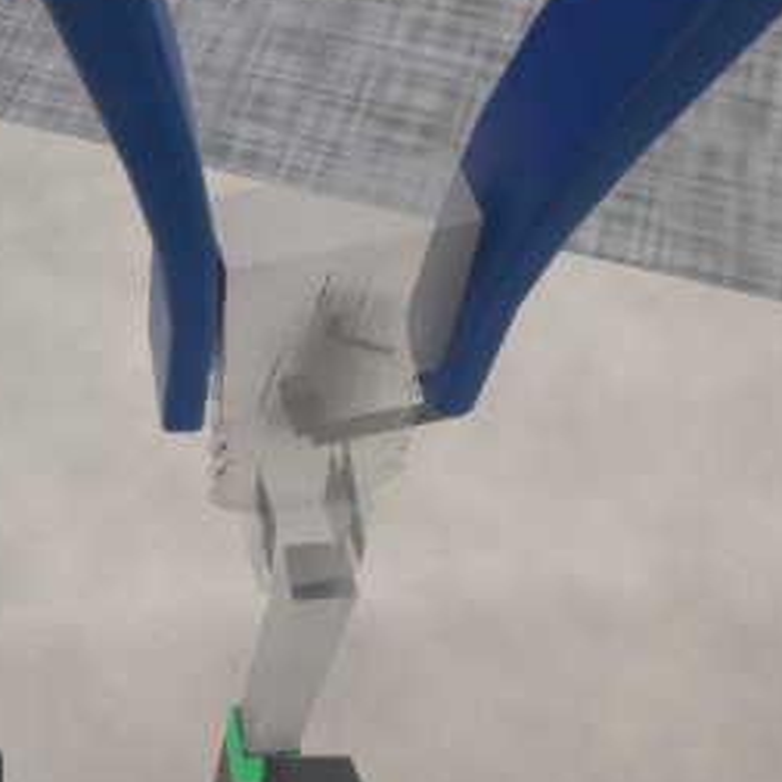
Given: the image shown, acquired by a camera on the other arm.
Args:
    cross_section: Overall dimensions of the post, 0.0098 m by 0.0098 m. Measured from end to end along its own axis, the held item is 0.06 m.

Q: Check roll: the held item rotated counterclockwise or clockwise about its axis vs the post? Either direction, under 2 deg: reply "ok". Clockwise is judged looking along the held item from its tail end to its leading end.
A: counterclockwise
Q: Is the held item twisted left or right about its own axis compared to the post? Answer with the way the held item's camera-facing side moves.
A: right
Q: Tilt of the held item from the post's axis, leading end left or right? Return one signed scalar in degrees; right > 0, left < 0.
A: 5
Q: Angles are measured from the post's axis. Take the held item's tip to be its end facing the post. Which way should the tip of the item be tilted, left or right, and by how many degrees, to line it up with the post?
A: Left, 5 degrees
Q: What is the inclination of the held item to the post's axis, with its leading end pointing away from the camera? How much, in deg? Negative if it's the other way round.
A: 2
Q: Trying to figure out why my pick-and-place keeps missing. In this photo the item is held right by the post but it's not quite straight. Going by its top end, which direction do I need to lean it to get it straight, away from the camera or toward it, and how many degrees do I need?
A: Away from the camera, 2°
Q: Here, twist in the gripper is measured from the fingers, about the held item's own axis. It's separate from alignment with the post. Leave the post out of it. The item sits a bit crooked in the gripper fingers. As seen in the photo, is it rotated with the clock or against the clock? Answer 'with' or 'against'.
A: against
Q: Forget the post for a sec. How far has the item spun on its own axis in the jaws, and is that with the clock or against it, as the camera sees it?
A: 5 degrees against the clock
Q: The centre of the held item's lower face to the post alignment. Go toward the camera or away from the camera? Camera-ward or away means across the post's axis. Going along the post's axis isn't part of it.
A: toward
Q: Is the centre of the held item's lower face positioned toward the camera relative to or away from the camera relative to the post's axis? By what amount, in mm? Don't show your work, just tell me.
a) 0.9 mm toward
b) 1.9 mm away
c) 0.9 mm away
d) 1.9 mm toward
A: b
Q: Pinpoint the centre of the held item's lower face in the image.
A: (297, 541)
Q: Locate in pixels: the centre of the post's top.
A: (320, 570)
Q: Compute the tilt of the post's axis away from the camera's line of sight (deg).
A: 34
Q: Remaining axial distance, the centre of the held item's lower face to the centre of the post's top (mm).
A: 3.0 mm
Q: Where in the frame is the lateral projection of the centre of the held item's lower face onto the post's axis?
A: (323, 559)
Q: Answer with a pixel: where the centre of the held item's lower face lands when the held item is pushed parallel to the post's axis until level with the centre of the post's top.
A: (294, 552)
